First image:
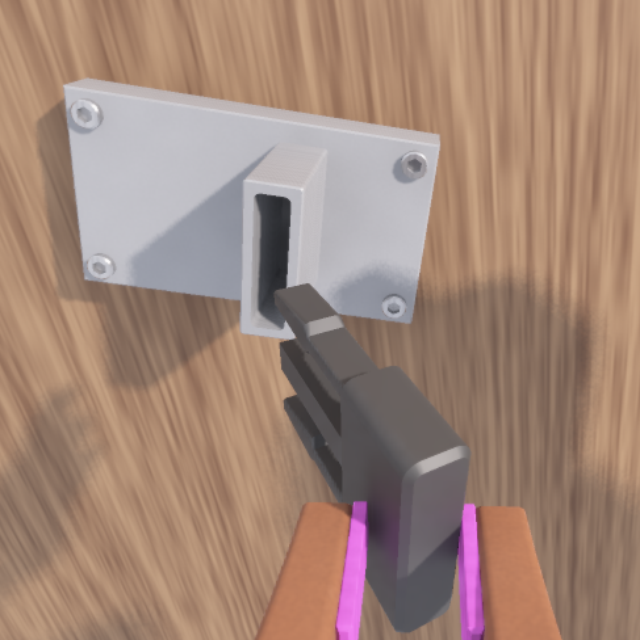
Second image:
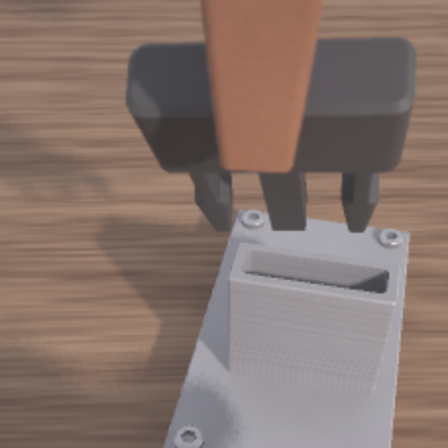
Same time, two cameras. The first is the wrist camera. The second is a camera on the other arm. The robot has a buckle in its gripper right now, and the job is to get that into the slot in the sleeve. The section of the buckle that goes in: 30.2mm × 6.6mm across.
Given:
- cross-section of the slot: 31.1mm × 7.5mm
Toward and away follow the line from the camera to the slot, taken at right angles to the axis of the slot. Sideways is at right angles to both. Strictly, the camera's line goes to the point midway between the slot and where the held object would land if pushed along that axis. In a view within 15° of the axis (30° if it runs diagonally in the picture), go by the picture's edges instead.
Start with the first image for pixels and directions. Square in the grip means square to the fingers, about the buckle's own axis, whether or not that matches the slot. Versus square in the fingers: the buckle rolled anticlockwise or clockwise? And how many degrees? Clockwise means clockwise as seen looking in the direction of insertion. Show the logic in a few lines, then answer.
Across its tip, its midline runs from x=279, y=354 to x=313, y=345
Square in the fingers, that would run from x=279, y=355 to x=313, y=344
So it's rolled about 2° clockwise
Final answer: Clockwise, 2 degrees
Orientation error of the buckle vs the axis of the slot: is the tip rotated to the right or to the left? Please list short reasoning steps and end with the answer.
Tip at x=296, y=349
30 mm back along its center line: x=368, y=456
If it were straight, that would be at x=256, y=460
The difference has a component of 103.0 px to the right
At about 6.81 px/mm, that's 103.0 / 6.81 = 15.1 mm
Its back end leans asin(15.1 / 30) = 30° that way, so its tip points to the left
Final answer: Left
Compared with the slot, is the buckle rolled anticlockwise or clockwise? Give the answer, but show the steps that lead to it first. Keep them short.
Across its tip, its midline runs from x=279, y=354 to x=313, y=345
Matched to the slot, that would run from x=279, y=352 to x=313, y=346
So it's rolled about 7° anticlockwise
Final answer: Anticlockwise
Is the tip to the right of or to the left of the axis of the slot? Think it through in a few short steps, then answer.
Tip at x=296, y=349, slot at x=269, y=265
Gap along the axis ≈ 22.9 mm
Pushed straight in, it lands at x=316, y=294
Its miss has a component of 54.4 px to the right
Scale that way ≈ 4.8 px/mm
Offset = 54.4 / 4.8 = 11.3 mm
Final answer: Right
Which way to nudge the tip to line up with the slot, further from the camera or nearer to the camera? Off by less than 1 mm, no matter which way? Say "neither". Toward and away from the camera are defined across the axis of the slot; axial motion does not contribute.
Nearer
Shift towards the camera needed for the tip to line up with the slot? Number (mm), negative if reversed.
1.8
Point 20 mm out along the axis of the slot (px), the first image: x=245, y=309
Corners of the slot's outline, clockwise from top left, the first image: x=253, y=192, x=291, y=198, x=284, y=331, x=250, y=326
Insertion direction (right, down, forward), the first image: [-0.01, -0.46, 0.89]
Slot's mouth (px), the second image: x=314, y=271
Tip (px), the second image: x=289, y=214
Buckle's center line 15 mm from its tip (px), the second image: x=284, y=183
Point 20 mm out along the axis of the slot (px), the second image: x=324, y=196
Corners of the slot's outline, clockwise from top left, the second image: x=246, y=249, x=389, y=269, x=386, y=294, x=240, y=272
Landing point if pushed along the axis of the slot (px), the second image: x=282, y=301
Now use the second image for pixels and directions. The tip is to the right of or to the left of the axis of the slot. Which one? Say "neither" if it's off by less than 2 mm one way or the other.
Left
